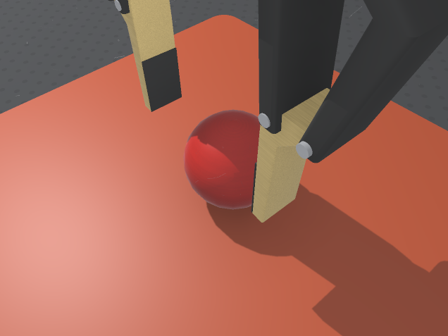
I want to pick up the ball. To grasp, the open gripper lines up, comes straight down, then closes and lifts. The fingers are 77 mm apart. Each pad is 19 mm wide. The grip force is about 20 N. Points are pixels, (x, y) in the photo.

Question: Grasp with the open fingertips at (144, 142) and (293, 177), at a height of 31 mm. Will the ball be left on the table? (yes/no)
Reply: no
